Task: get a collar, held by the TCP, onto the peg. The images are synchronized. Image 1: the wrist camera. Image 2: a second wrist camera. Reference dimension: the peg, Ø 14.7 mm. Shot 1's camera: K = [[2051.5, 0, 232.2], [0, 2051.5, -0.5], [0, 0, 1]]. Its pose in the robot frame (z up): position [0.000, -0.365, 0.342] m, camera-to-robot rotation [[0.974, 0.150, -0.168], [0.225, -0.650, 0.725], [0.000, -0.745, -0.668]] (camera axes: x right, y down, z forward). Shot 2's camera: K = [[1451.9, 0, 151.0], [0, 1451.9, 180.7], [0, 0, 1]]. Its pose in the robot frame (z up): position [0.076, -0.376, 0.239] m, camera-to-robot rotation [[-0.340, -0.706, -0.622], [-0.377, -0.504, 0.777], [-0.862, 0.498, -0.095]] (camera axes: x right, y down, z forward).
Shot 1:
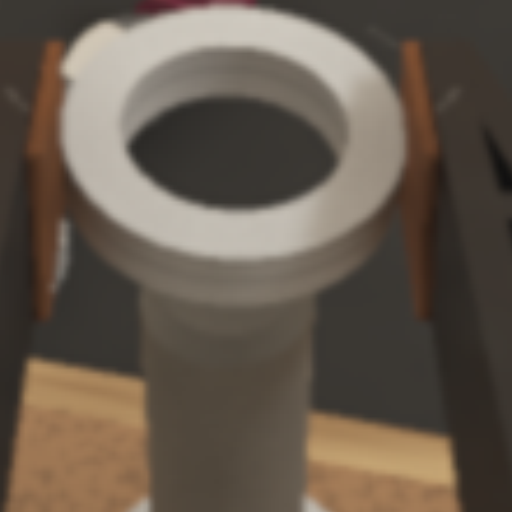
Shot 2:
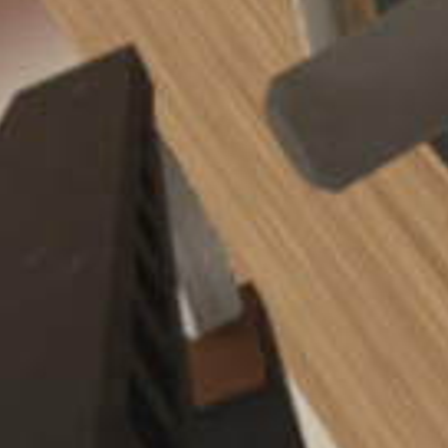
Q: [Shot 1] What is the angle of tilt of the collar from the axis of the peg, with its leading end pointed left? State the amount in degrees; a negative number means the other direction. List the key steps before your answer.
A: Leading end at (230, 174)
10 mm back along its center line: (237, 86)
If it were straight, that would be at (230, 84)
The difference has a component of 6.5 px right
At about 13.15 px/mm, that's 6.5 / 13.15 = 0.5 mm
Its rear end leans asin(0.5 / 10) = 3° that way, so its leading end points left
Final answer: +3

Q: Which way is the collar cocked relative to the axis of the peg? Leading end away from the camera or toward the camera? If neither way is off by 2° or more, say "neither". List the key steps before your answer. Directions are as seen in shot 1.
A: If it were straight, the collar would be seen about 43° from end-on
It's seen about 42° from end-on
Its rear end leans 43 - 42 = 1° toward the camera, so its leading end points away from the camera
Final answer: neither
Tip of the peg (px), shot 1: (226, 283)
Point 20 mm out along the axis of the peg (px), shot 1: (226, 115)
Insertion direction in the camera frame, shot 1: [0.00, 0.74, 0.67]
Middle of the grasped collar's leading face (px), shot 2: (181, 205)
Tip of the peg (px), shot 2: (289, 144)
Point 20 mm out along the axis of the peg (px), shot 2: (131, 236)
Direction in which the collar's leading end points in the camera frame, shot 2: [0.88, -0.46, 0.13]
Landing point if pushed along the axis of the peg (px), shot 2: (289, 142)
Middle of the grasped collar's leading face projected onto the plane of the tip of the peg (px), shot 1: (231, 286)
